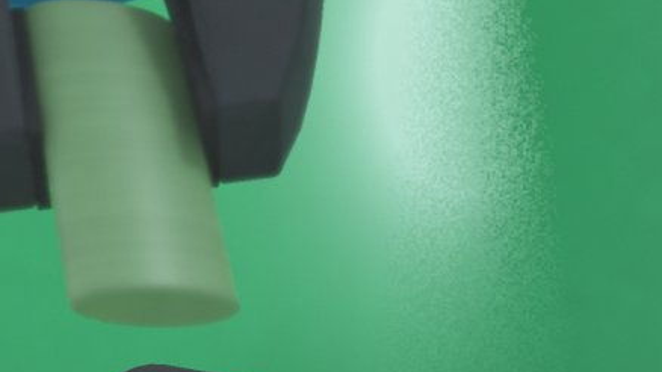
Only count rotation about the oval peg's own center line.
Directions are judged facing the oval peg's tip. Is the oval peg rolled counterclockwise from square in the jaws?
No
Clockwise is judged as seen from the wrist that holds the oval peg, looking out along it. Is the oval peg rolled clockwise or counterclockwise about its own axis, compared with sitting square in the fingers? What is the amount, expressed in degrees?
Counterclockwise, 16.8 degrees
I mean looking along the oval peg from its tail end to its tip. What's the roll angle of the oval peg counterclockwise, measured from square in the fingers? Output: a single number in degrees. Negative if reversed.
16.8
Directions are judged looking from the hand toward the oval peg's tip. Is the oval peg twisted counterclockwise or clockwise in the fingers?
Counterclockwise
